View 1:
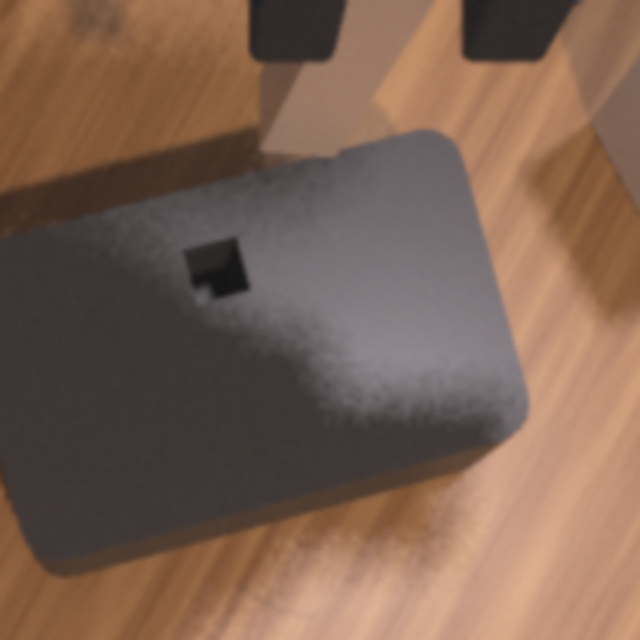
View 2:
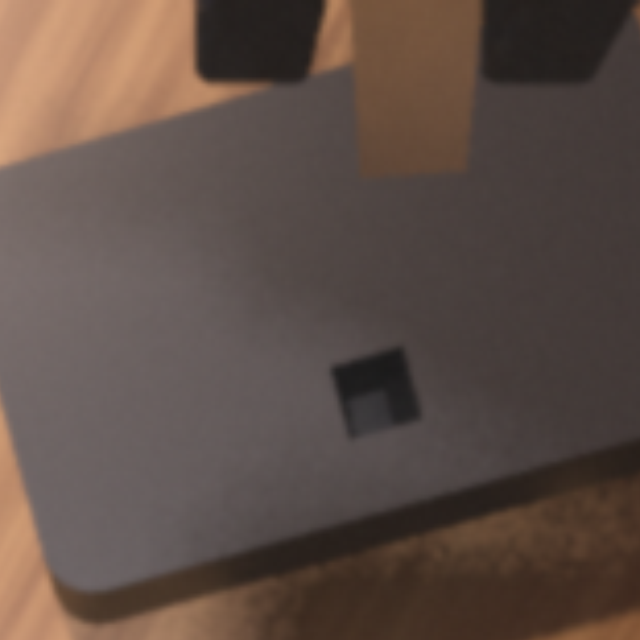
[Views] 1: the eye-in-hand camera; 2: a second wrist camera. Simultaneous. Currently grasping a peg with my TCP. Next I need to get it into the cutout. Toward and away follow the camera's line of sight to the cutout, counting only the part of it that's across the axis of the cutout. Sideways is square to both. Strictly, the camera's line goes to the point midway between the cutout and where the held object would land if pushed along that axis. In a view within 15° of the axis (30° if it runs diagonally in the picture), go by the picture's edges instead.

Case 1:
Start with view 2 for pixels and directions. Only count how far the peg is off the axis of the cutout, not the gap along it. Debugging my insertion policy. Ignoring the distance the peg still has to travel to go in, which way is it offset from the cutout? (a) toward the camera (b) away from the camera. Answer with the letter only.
b

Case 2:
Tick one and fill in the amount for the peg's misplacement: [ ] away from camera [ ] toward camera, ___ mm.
Away from camera, 2.1 mm

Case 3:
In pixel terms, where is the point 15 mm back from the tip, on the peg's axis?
x=414, y=26

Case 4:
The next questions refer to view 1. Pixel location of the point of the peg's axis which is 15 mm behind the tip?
x=341, y=34

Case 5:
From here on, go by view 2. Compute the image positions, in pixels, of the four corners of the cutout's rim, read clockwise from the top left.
x=329, y=366, x=403, y=345, x=423, y=419, x=349, y=440

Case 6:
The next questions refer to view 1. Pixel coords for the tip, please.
x=295, y=118

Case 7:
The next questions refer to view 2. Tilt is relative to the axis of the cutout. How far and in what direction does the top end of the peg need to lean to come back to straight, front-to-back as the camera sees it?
4° away from the camera

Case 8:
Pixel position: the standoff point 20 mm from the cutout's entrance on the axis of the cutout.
x=404, y=328

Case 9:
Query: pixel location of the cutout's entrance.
x=376, y=392

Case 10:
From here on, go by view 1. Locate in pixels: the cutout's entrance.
x=217, y=270

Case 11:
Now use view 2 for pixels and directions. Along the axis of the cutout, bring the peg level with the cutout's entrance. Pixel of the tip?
x=336, y=356

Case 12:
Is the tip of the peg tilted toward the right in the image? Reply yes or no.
yes

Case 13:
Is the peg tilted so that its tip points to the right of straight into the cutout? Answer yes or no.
yes

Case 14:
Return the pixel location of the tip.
x=413, y=123

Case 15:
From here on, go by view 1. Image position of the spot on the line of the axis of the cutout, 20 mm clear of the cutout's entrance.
x=227, y=213

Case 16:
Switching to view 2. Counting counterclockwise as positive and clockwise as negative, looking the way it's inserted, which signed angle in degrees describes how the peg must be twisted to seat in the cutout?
15°

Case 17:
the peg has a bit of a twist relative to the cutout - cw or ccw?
cw

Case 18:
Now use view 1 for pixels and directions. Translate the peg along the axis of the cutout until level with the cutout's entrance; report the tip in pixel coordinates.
x=246, y=297

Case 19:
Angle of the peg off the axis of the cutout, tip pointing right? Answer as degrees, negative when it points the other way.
-8

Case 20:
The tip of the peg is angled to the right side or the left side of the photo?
It is angled to the left side.
